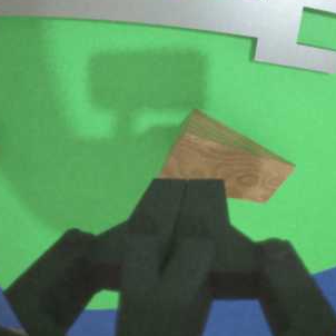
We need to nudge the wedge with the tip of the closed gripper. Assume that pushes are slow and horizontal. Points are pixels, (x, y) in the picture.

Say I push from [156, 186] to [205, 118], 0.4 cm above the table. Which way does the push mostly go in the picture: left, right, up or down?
up

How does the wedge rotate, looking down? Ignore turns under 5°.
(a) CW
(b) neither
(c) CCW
a
